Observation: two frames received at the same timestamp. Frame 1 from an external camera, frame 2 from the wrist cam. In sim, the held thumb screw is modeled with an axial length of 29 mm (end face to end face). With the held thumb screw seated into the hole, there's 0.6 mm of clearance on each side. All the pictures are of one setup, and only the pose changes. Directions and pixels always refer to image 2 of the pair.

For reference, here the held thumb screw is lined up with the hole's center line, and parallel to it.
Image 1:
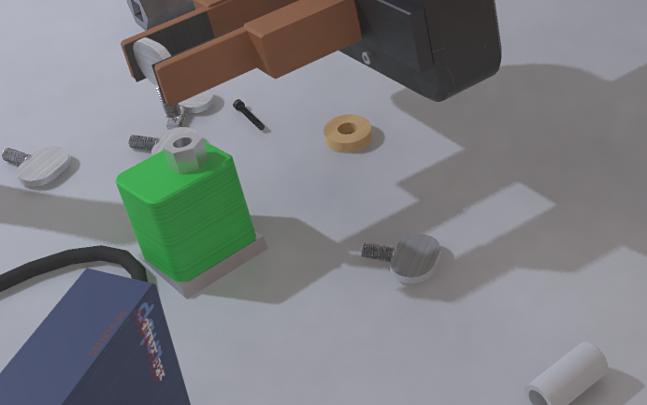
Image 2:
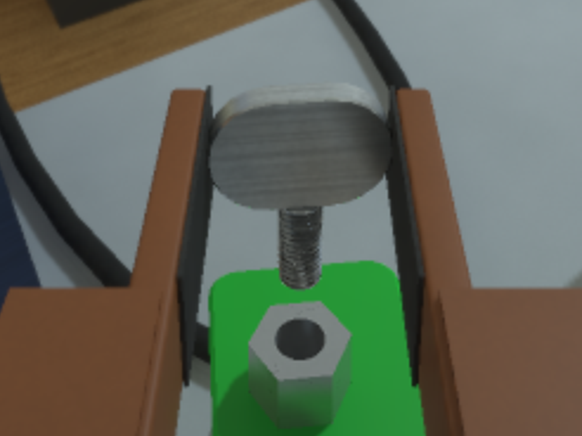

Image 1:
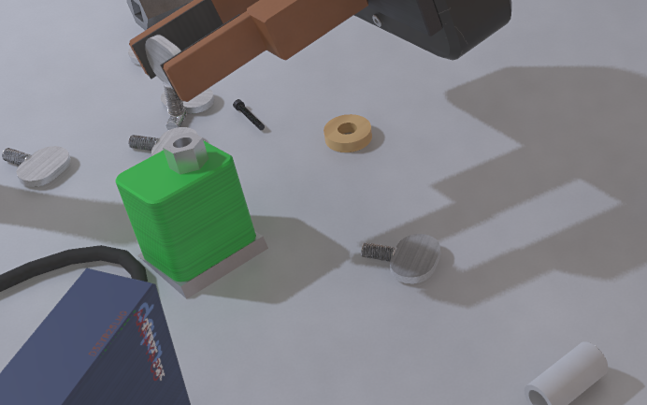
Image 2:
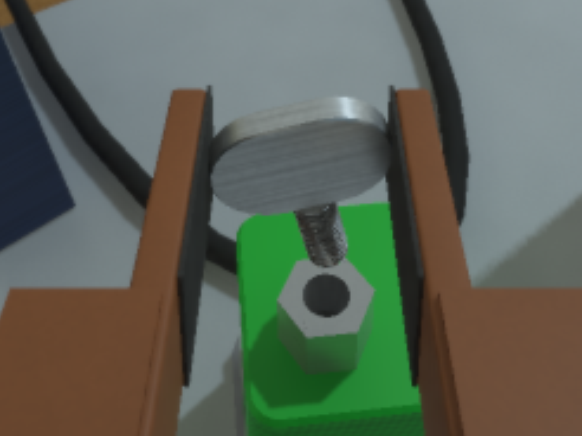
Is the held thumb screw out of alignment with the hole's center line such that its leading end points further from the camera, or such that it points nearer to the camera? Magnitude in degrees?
Further, 5°
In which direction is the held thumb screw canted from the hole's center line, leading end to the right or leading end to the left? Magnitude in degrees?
Right, 10°
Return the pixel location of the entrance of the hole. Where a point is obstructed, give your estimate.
(326, 295)
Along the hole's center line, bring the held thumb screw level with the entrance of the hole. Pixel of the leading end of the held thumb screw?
(326, 302)

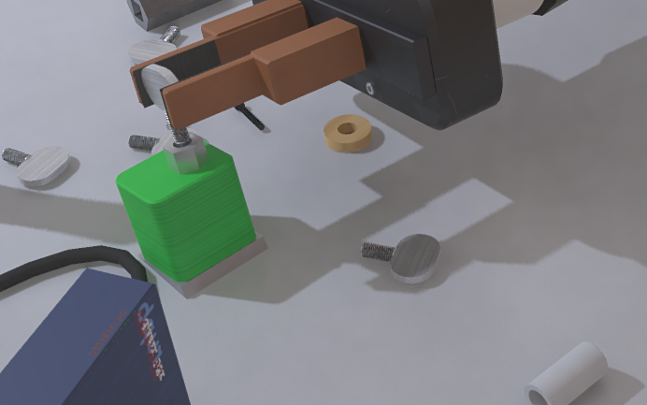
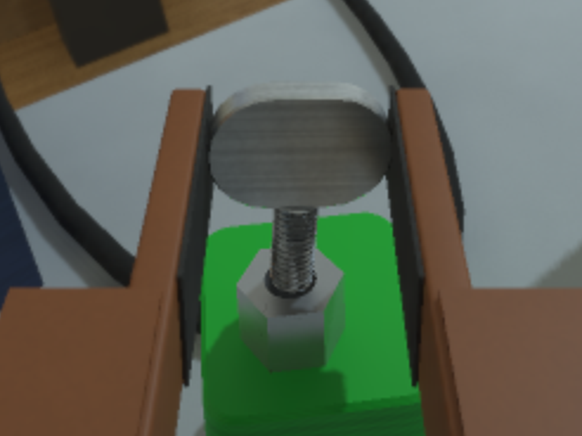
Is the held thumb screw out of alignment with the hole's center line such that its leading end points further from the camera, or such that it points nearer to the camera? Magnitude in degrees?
0°
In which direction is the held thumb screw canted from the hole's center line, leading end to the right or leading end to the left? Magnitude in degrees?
Left, 5°
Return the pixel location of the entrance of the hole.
(290, 279)
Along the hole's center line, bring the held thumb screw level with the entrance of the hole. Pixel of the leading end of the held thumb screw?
(291, 281)

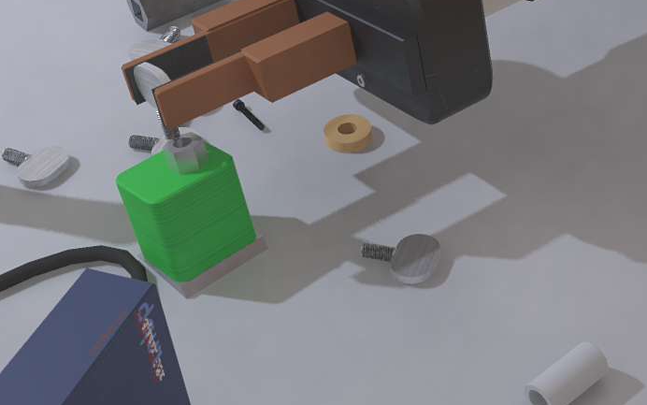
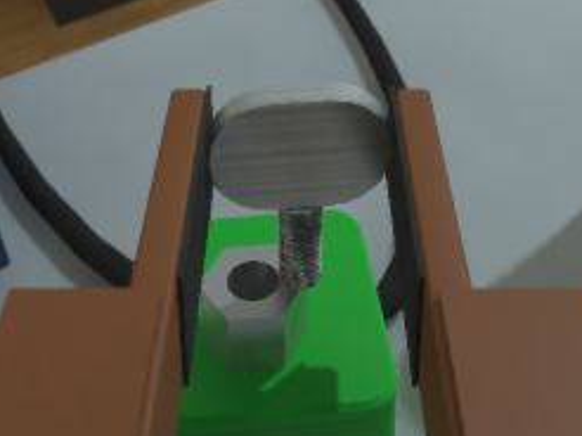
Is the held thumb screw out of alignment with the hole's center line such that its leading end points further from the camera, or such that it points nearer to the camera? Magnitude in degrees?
0°
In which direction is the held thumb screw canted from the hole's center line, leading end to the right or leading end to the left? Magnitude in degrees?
0°
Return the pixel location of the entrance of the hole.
(253, 280)
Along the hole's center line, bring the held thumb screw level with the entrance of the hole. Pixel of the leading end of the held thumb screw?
(300, 275)
